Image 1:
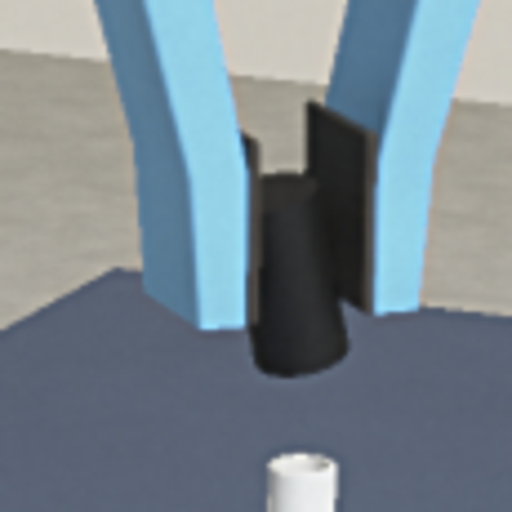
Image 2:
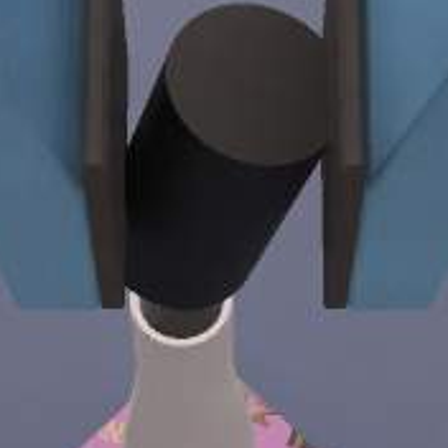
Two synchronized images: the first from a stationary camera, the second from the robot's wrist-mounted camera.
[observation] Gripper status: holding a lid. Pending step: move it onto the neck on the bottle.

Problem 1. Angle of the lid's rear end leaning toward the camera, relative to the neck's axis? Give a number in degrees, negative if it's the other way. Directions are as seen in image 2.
-3

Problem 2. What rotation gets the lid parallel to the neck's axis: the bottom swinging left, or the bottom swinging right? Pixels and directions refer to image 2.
Right

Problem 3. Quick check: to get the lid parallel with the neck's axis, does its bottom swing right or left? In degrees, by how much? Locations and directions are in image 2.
Right, 15°

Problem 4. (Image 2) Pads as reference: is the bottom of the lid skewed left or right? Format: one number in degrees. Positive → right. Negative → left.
-14

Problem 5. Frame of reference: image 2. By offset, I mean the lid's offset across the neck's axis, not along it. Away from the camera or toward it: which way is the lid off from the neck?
toward
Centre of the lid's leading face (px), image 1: (302, 356)
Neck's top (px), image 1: (302, 464)
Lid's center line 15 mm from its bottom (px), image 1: (284, 267)
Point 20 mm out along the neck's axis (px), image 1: (304, 338)
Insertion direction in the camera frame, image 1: [-0.05, 0.96, 0.28]
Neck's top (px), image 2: (181, 299)
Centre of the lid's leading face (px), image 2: (177, 237)
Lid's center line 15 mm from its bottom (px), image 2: (218, 158)
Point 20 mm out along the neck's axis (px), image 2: (176, 216)
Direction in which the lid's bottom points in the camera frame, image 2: [-0.25, 0.40, 0.88]
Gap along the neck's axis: 17.0 mm
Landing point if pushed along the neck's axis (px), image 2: (181, 306)
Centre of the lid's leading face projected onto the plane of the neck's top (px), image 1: (300, 463)

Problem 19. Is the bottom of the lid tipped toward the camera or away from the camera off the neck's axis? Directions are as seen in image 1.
Away
